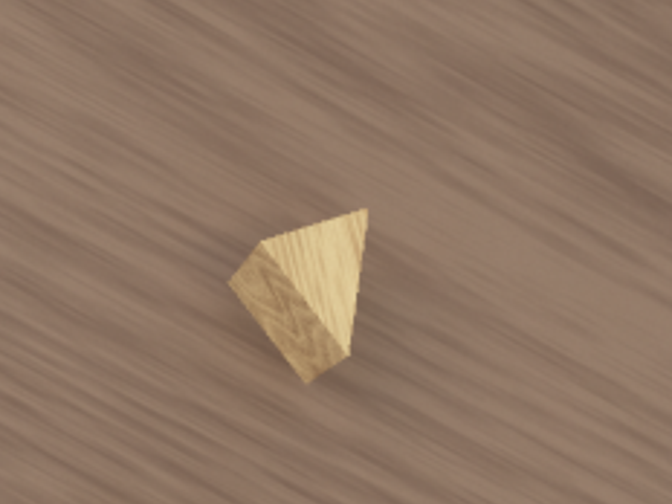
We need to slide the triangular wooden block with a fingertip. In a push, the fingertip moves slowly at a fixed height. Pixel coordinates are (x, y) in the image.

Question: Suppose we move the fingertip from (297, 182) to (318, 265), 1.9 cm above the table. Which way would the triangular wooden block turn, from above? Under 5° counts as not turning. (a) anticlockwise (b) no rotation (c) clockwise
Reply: c
